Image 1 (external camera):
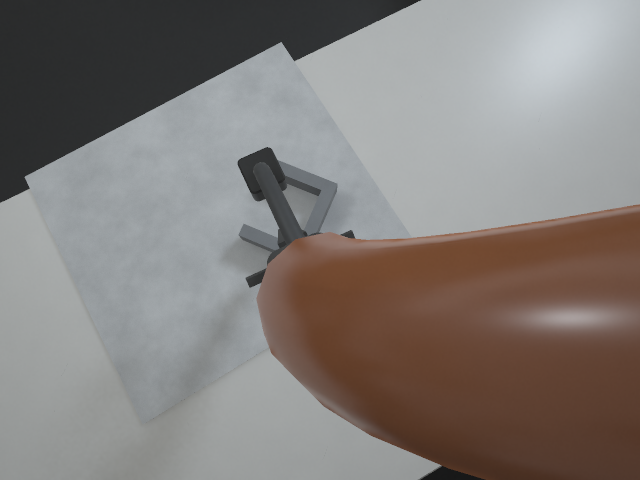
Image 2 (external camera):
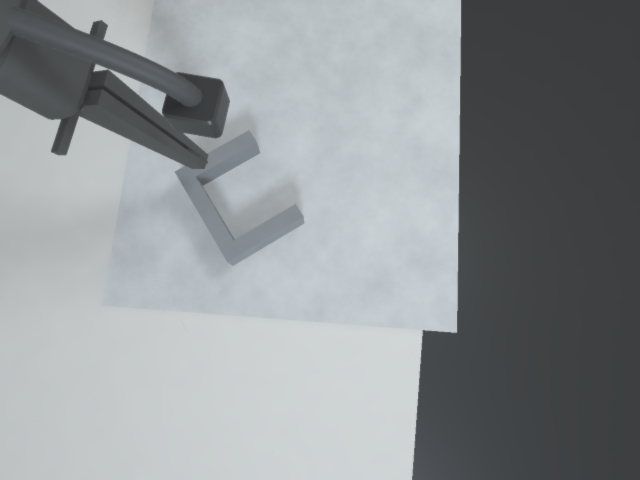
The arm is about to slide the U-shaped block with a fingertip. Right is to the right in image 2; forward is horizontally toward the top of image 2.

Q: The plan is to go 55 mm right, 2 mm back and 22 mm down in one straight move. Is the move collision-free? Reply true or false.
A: true
